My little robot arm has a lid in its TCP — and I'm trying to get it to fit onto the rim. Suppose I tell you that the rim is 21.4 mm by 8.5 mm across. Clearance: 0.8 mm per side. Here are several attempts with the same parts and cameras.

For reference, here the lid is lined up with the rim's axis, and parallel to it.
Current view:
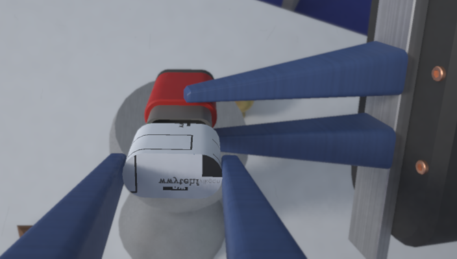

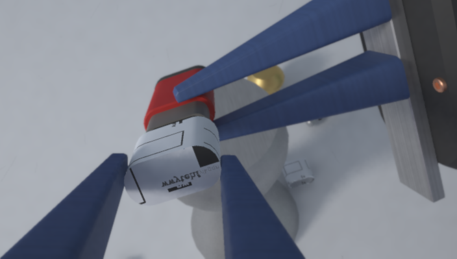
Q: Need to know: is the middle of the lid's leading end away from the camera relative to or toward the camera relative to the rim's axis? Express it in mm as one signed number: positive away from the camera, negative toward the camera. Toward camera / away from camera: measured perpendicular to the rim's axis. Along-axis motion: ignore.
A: -0.2

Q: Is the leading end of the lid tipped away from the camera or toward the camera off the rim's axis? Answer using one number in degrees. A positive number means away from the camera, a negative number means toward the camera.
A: 0

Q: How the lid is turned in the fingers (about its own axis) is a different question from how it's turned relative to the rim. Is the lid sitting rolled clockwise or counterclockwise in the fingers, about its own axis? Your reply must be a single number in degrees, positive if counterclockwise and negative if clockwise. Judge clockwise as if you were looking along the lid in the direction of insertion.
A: 20

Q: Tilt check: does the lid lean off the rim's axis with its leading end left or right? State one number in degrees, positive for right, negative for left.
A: 0

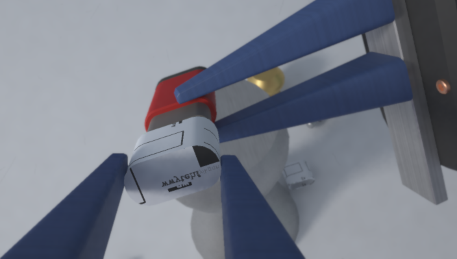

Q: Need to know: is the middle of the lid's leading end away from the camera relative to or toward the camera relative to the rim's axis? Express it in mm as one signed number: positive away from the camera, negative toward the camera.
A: 0.0

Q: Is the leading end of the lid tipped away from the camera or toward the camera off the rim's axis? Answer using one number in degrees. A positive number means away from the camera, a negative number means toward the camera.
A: 0

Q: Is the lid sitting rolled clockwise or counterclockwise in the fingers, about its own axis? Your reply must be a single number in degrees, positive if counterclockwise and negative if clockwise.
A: 20

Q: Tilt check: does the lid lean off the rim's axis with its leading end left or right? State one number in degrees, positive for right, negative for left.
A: 0

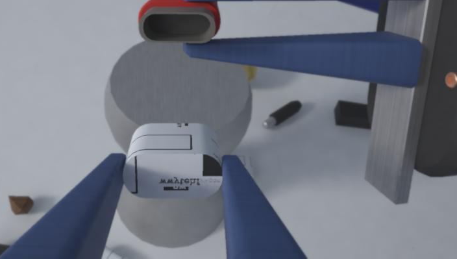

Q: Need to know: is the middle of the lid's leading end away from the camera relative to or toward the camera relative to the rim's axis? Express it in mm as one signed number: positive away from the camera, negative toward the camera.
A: 33.7

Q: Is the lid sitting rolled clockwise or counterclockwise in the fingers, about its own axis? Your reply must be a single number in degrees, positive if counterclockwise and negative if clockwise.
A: 0

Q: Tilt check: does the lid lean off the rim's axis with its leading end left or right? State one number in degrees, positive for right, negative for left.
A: -2
